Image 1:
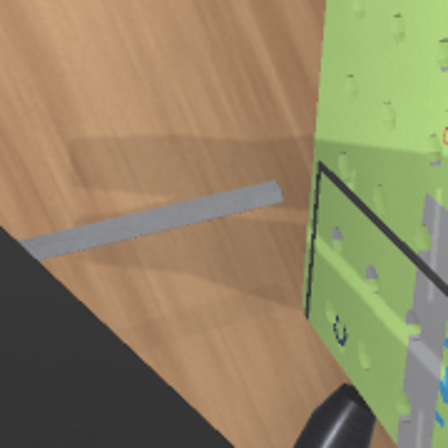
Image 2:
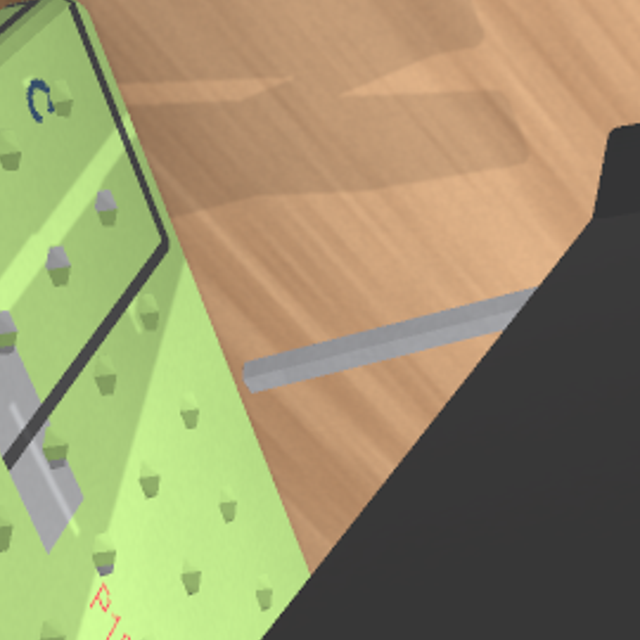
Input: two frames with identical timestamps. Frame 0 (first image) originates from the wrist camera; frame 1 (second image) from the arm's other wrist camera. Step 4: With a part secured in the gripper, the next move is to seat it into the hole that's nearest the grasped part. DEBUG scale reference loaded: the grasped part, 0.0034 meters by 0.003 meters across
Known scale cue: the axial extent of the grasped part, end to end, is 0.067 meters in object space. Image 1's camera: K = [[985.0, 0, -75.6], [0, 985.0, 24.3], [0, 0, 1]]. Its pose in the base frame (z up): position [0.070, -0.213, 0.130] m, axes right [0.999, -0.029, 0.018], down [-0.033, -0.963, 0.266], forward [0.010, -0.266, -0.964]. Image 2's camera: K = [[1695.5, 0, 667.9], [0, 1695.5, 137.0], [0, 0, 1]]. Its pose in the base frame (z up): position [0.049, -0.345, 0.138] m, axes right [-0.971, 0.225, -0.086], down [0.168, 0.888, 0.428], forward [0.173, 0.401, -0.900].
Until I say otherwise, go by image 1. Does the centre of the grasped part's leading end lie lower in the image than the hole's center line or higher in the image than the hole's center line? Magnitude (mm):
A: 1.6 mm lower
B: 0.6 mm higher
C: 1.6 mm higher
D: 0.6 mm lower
C
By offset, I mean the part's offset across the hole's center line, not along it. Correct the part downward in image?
Yes
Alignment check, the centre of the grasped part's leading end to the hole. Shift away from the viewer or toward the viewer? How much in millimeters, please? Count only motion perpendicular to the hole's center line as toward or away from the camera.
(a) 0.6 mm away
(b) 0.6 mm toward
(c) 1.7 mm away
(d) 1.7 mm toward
c
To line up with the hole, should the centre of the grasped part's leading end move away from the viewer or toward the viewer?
Away
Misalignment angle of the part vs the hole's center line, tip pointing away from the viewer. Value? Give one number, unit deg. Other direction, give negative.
1.7
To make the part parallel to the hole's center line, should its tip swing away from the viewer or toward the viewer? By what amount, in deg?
1.7 degrees toward
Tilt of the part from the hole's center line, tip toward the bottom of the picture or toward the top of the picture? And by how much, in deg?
10.9 degrees up
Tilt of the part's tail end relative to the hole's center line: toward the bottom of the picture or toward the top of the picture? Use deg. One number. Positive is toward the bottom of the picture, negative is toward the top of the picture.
10.9
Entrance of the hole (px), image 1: x=380, y=199
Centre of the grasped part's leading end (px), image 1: x=277, y=191
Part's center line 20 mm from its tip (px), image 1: x=134, y=225
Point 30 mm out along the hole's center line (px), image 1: x=159, y=207
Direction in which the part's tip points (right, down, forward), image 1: [0.97, -0.21, 0.07]
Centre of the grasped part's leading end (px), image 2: x=251, y=376
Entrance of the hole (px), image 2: x=105, y=375
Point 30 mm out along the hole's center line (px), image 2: x=405, y=327
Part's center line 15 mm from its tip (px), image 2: x=389, y=341
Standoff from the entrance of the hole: 14.4 mm
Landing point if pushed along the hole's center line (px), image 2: x=110, y=398
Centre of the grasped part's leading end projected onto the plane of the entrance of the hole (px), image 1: x=384, y=187
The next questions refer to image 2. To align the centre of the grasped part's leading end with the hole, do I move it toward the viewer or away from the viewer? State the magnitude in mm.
0.4 mm toward
